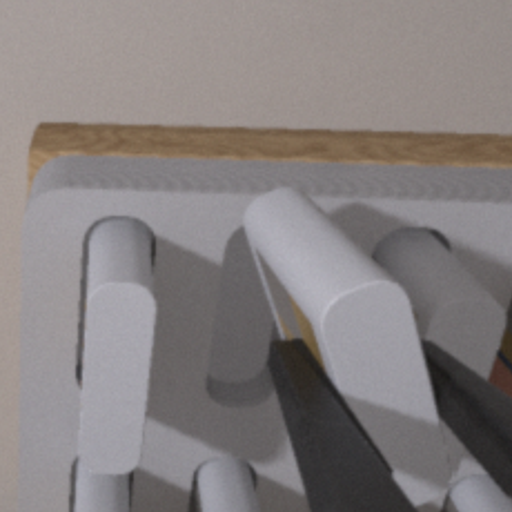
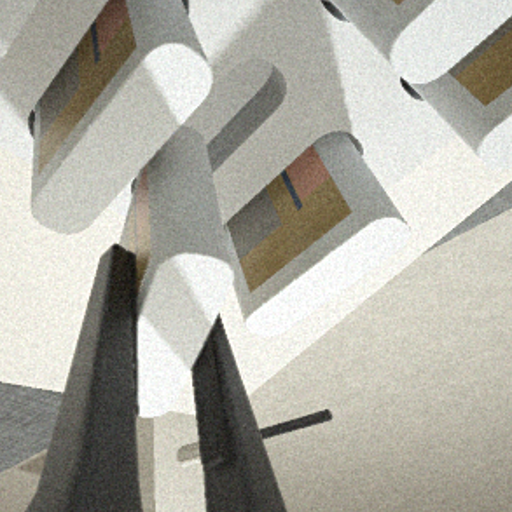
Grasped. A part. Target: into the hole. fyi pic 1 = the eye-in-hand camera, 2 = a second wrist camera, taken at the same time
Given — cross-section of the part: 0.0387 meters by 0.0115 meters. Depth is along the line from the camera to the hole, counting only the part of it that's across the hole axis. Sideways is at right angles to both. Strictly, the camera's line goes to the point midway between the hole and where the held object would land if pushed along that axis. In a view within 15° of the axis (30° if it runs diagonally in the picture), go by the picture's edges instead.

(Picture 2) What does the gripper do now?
Swing the part's tail end 4° to the right and 5° further from the camera, pivoting on its leading end. Twist it 25° clockwise, as seen from its tail end. Move the part 13.4 mm to the right and 3.8 mm nearer to the camera. Then guide it straight in.
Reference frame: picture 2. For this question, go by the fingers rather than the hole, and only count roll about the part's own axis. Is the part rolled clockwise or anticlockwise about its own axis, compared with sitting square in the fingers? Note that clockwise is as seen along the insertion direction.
Anticlockwise
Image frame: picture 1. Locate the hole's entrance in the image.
[251, 320]
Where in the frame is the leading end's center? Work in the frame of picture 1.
[299, 287]
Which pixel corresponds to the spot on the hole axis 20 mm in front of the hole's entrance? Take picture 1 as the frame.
[268, 370]
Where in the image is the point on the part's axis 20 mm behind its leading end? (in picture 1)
[339, 339]
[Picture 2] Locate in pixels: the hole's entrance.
[204, 143]
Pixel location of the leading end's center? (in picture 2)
[156, 208]
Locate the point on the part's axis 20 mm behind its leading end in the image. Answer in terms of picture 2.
[160, 269]
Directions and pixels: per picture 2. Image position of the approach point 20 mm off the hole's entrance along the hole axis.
[222, 198]
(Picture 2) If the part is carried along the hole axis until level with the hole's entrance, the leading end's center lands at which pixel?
[149, 174]
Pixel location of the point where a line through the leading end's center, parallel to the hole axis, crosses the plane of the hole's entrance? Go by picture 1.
[286, 260]
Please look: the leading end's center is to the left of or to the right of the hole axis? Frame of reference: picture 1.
Right
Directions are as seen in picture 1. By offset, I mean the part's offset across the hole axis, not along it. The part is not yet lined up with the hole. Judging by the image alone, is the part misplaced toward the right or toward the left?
Toward the right
